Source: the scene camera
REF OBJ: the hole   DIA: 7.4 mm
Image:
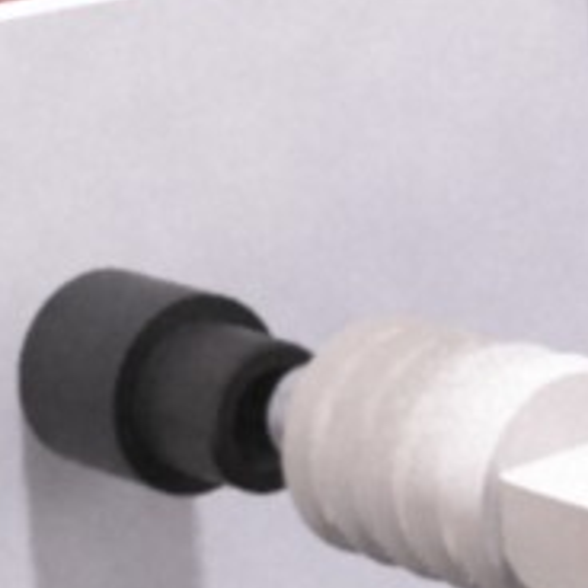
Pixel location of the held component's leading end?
(306, 412)
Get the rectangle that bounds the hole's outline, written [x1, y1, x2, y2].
[233, 367, 316, 469]
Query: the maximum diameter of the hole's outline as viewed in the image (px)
104 px
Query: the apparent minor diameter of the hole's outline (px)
81 px
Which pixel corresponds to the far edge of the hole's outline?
(313, 430)
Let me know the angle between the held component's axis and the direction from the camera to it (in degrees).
39°
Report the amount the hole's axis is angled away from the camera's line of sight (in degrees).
38°
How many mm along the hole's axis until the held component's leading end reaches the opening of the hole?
3.9 mm
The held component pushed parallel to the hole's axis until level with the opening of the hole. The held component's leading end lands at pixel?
(273, 402)
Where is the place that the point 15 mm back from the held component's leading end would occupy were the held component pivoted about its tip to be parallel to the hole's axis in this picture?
(440, 452)
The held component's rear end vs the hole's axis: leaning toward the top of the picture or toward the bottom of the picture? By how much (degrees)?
0°
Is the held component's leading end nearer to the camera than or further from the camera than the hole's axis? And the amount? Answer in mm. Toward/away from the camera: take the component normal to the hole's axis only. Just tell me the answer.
Nearer, 0.6 mm
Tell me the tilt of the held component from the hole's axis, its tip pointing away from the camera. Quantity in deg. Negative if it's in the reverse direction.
0
